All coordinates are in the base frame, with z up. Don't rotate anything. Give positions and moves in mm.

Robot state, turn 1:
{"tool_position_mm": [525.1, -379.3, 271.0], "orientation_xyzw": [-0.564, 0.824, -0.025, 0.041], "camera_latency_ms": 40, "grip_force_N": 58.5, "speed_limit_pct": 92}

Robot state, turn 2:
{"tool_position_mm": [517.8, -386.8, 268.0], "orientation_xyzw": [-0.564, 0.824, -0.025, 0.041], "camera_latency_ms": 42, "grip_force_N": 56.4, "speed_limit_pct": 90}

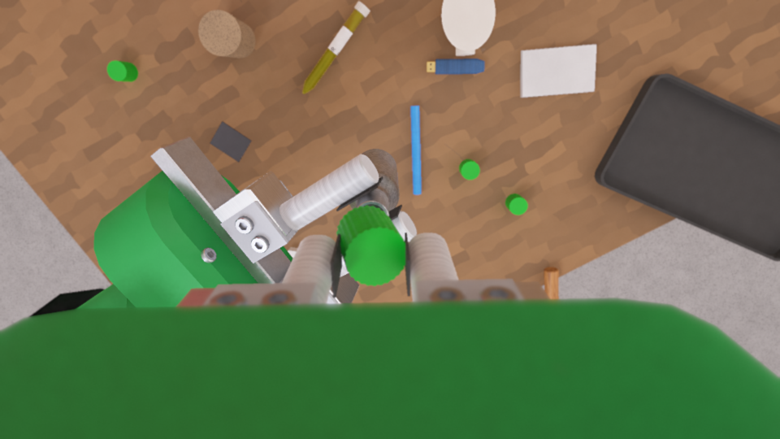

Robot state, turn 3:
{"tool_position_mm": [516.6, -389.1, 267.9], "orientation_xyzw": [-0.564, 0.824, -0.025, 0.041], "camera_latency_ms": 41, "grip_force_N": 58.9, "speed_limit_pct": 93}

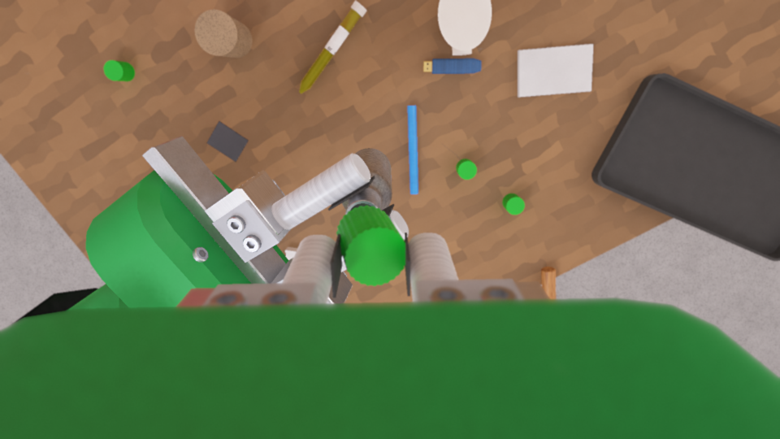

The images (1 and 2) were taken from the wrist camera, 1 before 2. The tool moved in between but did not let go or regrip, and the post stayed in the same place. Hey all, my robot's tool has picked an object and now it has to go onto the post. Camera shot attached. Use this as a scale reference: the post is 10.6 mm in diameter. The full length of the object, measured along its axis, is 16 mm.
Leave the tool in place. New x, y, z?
[516.6, -389.1, 267.9]

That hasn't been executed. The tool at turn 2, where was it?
[517.8, -386.8, 268.0]
